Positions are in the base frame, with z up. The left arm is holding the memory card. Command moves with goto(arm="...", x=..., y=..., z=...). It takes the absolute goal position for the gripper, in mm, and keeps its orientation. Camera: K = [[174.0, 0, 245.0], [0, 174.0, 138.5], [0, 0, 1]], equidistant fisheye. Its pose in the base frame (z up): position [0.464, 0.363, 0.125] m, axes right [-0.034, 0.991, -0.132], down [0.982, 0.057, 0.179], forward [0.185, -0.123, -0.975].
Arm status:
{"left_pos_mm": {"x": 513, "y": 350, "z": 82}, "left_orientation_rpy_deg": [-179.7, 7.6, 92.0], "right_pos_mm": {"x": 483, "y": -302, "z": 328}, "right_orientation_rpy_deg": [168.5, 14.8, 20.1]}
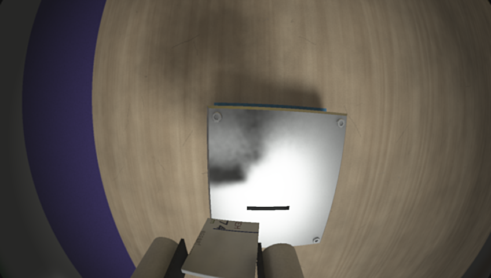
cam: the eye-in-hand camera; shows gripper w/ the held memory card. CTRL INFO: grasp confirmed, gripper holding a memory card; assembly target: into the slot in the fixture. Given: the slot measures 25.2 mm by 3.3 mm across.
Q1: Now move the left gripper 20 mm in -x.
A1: goto(arm="left", x=493, y=350, z=82)
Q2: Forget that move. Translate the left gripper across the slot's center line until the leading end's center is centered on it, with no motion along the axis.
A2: goto(arm="left", x=518, y=369, z=80)
